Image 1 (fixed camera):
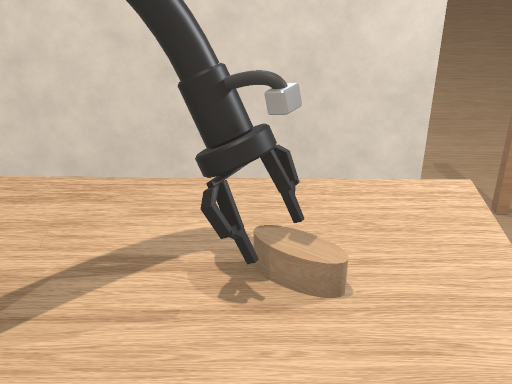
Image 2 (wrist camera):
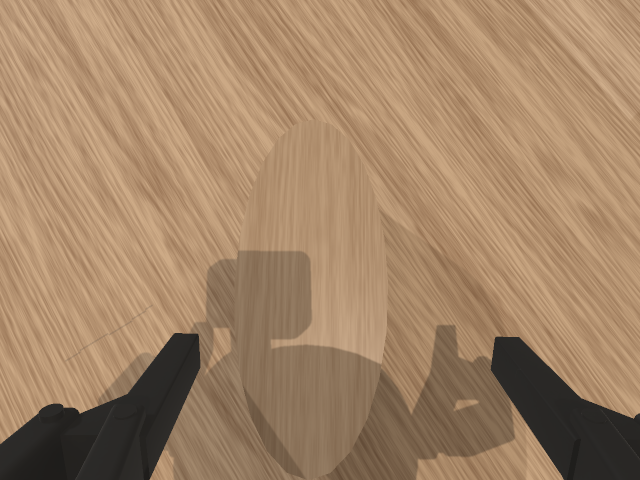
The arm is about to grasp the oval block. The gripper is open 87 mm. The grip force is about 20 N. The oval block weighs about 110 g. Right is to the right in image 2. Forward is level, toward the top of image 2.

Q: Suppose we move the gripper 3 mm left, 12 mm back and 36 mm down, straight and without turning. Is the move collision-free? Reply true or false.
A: true

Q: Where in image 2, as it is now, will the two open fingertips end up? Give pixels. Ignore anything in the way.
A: [214, 386] and [451, 389]

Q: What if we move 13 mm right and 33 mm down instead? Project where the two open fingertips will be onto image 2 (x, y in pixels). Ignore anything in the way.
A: [256, 351] and [492, 354]

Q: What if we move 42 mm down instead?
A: [226, 351] and [451, 354]
